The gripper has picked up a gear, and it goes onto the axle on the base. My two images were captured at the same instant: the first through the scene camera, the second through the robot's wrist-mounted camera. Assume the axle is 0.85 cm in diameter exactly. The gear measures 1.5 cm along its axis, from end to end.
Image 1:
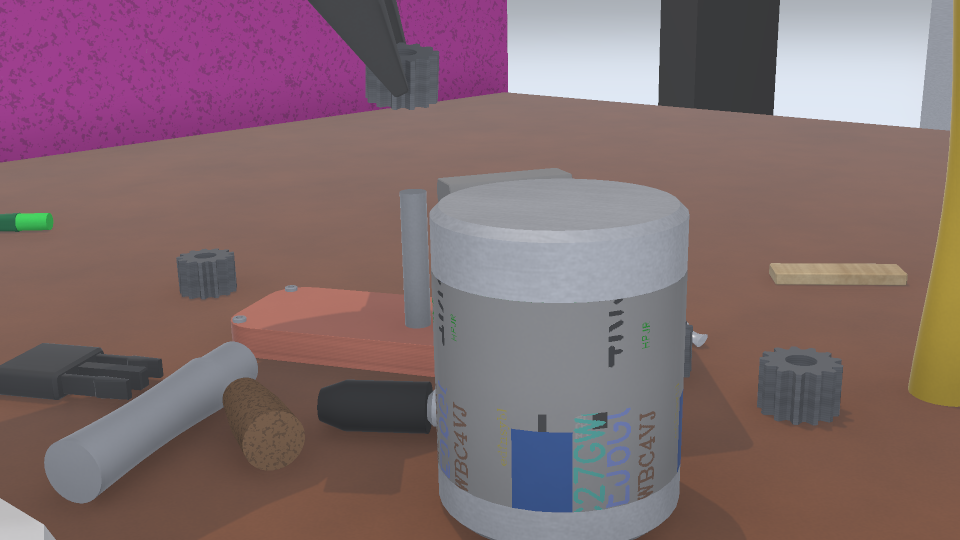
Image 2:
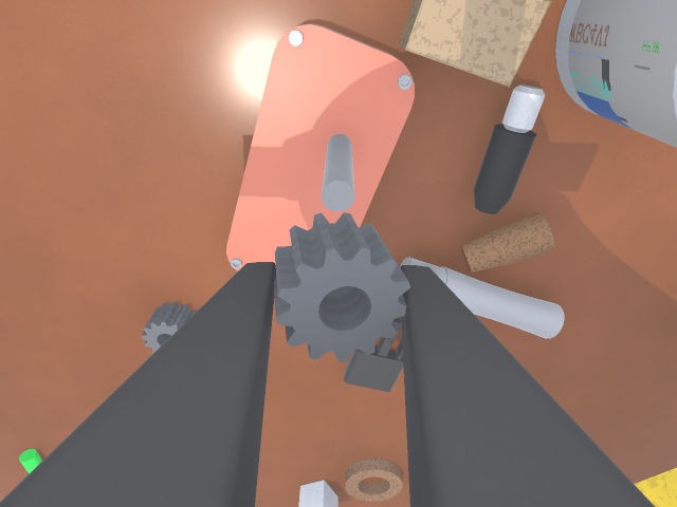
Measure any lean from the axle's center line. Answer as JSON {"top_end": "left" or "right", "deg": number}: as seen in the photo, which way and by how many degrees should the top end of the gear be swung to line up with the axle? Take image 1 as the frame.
{"top_end": "left", "deg": 3}
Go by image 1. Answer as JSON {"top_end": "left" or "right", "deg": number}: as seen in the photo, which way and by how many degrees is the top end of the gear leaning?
{"top_end": "right", "deg": 3}
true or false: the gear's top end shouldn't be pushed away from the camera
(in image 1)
false
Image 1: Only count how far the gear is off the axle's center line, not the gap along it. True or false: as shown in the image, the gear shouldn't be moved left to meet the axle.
True
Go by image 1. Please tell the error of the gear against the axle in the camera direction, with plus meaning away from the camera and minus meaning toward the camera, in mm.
+1.1 mm
